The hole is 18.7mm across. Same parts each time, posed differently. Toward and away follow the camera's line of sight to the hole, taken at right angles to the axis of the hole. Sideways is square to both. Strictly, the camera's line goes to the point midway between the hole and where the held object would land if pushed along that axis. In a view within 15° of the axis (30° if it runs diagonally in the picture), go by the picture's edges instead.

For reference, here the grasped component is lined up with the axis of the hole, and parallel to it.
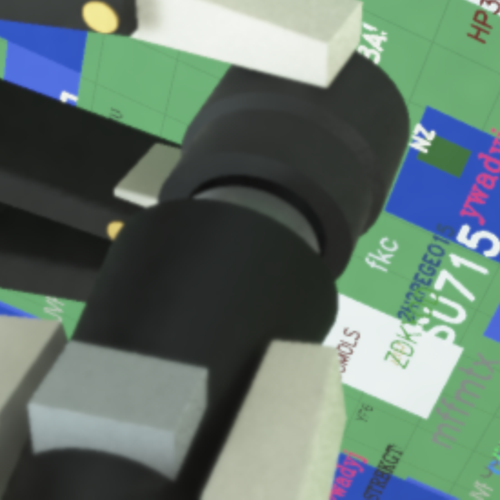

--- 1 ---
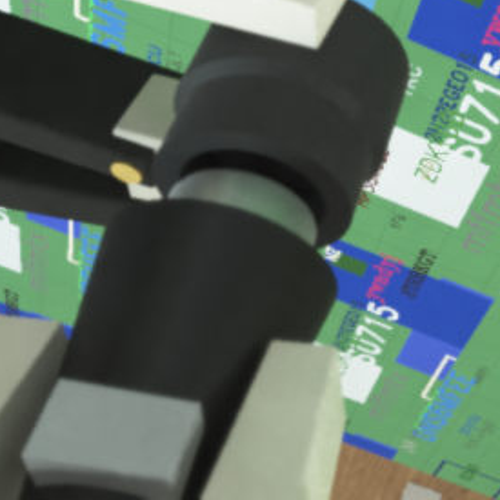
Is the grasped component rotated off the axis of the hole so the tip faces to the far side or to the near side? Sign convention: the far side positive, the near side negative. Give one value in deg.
0
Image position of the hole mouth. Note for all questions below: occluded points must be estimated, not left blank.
(253, 195)

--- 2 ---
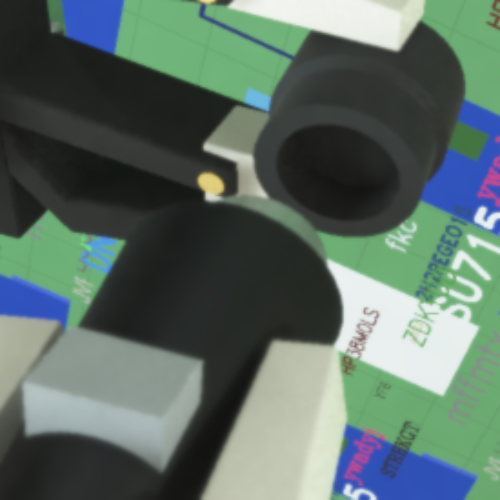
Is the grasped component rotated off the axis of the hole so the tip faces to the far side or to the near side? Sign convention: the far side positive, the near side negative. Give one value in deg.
+3
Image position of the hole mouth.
(338, 174)

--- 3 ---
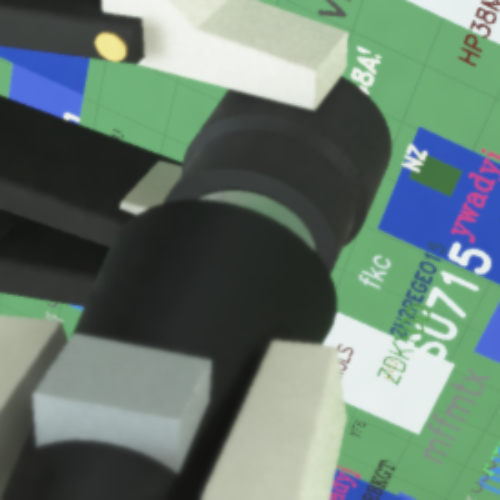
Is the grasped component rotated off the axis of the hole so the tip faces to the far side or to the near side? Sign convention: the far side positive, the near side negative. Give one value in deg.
+2
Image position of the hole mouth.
(248, 239)

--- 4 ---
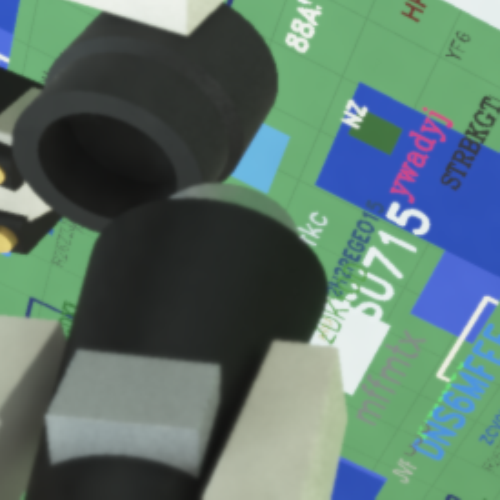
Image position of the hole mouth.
(108, 168)

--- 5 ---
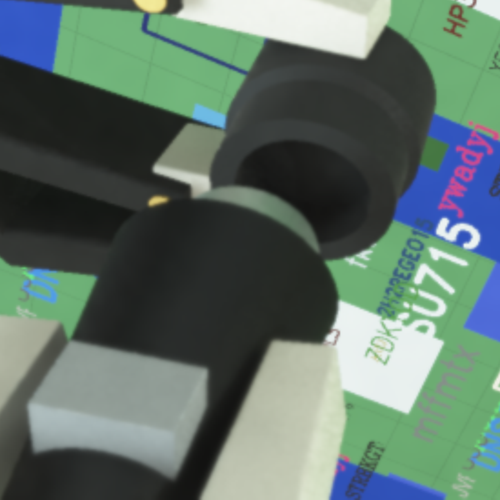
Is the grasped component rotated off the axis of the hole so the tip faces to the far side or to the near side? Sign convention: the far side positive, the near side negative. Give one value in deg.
-1
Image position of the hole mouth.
(303, 193)

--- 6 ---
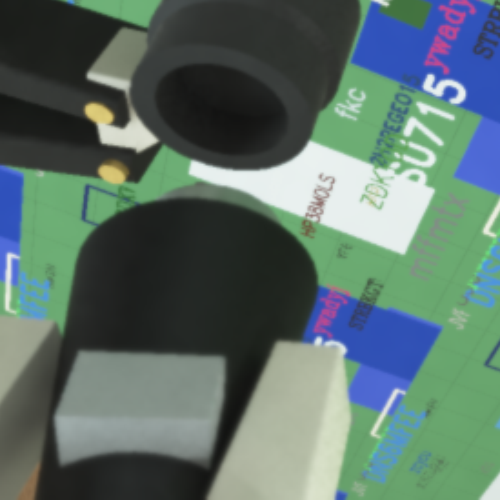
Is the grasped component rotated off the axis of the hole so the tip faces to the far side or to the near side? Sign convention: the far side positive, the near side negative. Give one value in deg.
+11
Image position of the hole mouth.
(222, 111)

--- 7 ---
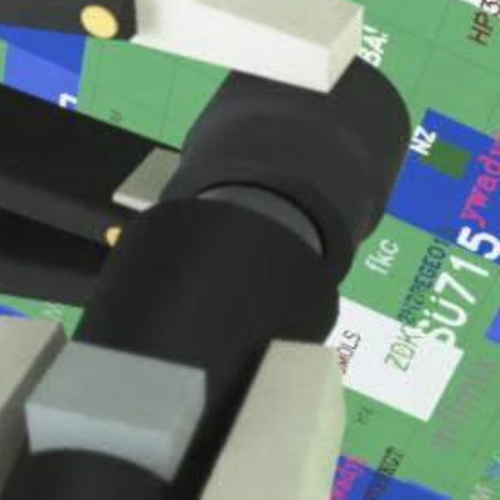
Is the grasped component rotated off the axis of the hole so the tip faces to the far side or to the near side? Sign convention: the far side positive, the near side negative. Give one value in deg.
-1
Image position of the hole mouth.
(255, 236)
